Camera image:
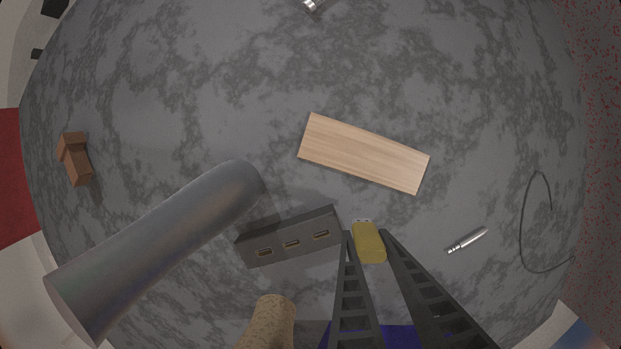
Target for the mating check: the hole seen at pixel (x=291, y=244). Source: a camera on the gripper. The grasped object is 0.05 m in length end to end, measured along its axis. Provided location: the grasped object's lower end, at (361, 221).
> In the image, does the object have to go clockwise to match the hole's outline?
No.

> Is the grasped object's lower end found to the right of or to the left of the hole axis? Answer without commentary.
Right

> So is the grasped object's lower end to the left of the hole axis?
No

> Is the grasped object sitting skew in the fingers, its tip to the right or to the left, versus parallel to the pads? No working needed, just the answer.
Right

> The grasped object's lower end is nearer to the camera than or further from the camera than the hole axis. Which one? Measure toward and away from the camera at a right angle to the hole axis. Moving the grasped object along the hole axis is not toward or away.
Nearer

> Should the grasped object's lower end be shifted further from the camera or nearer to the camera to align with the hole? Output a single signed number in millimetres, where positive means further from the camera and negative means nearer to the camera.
20.0

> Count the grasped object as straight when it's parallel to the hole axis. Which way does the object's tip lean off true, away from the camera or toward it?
Away

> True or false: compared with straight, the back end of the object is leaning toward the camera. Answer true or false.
true

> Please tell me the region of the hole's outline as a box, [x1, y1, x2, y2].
[282, 239, 300, 249]

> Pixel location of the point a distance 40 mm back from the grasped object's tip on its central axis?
(369, 247)

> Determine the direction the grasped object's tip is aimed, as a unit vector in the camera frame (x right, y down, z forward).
[0.11, -0.13, 0.98]

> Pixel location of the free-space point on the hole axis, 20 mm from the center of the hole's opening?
(287, 258)

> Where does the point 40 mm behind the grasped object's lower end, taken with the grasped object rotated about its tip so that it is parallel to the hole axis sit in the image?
(374, 251)

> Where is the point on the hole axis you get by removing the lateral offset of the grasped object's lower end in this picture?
(290, 249)

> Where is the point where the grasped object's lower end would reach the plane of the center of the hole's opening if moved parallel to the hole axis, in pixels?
(359, 216)
